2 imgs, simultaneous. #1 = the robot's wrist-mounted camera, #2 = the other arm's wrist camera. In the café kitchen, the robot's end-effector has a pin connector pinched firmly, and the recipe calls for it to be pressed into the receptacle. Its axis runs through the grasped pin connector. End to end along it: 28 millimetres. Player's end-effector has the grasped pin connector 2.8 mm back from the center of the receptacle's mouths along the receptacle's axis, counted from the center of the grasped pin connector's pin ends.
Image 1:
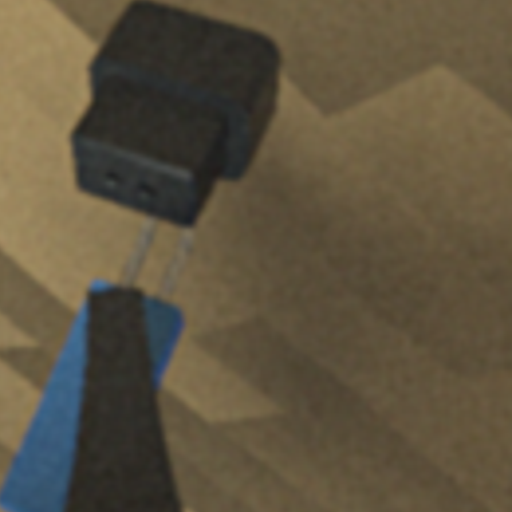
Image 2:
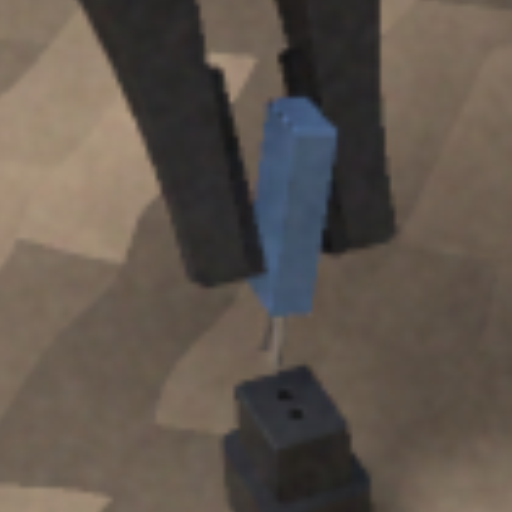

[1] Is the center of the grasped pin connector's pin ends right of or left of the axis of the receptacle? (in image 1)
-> right
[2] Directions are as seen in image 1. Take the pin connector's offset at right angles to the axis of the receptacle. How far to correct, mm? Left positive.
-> 5 mm
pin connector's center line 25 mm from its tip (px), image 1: (59, 490)
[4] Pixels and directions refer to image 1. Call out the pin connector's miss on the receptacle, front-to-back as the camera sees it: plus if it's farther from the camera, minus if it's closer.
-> -2 mm
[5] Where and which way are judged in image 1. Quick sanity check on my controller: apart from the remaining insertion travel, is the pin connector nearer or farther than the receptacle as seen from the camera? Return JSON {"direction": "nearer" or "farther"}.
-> {"direction": "nearer"}
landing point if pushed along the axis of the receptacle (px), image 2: (270, 376)
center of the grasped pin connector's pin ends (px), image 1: (170, 226)
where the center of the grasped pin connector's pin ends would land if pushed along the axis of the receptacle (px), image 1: (183, 202)
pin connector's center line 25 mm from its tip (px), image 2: (298, 143)
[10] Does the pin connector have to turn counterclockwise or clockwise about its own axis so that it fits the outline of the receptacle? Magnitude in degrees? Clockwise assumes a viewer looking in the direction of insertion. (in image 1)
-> counterclockwise, 2 degrees
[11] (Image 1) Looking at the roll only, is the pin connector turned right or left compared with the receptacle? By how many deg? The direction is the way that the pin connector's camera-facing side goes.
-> right, 2 degrees
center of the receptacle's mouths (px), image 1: (130, 185)
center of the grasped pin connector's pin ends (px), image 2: (269, 356)
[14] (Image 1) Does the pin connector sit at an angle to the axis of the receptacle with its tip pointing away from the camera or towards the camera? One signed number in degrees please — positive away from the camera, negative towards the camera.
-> -11
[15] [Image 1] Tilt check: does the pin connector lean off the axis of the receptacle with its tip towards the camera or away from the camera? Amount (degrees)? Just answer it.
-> towards, 11 degrees
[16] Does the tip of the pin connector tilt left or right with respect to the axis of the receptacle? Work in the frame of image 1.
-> left
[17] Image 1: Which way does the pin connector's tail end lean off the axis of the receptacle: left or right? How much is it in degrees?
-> right, 6 degrees
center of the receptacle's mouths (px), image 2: (290, 403)
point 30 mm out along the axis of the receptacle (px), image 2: (273, 162)
